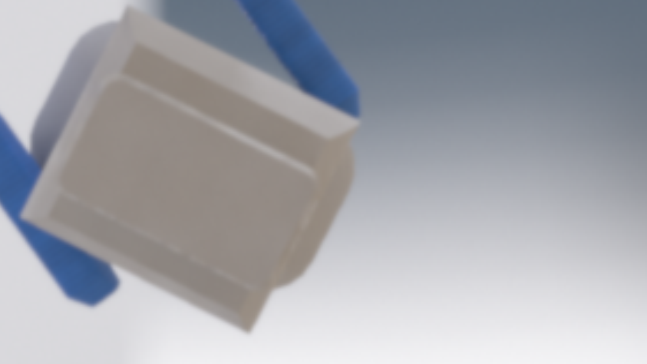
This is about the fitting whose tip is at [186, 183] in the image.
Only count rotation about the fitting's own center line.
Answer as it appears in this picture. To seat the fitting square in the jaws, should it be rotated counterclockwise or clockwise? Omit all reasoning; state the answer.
clockwise

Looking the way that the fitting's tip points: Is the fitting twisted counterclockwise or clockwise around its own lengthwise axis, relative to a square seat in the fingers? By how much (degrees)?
clockwise, 27°
